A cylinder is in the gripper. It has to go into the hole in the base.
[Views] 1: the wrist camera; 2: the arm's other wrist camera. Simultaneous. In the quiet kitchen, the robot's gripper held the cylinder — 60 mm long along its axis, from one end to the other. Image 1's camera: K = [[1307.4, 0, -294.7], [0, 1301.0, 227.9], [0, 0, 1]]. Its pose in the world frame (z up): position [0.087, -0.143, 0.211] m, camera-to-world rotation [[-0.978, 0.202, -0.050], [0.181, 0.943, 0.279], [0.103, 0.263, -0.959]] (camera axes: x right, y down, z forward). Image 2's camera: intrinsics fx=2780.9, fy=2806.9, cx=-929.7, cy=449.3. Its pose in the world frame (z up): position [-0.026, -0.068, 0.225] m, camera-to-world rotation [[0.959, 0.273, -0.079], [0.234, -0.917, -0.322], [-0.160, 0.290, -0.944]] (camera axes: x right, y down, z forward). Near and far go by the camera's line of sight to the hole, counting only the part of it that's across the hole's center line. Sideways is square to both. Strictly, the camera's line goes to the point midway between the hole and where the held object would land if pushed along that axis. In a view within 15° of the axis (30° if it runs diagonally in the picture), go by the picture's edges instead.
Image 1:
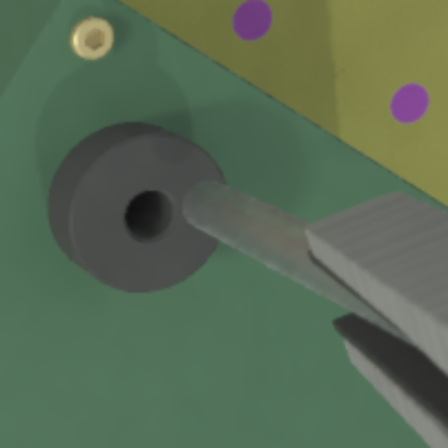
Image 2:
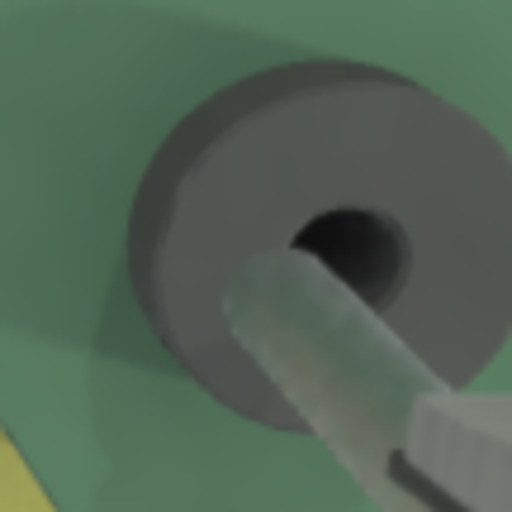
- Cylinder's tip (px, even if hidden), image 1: (203, 202)
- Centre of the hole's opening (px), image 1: (150, 215)
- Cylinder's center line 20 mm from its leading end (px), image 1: (287, 244)
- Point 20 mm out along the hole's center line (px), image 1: (233, 263)
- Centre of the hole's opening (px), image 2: (344, 264)
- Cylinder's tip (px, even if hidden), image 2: (274, 295)
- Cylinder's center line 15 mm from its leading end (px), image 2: (359, 387)
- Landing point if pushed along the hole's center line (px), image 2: (252, 274)
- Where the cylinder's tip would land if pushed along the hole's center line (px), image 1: (184, 193)

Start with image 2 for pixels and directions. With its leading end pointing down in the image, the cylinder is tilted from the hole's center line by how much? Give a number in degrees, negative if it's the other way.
-3

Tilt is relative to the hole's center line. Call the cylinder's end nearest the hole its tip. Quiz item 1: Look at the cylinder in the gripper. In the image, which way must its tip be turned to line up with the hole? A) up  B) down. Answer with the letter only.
B

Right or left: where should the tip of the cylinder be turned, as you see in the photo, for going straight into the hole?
right

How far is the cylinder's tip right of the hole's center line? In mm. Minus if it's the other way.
-5

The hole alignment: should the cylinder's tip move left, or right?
Right

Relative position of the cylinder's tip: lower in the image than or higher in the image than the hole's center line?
Lower
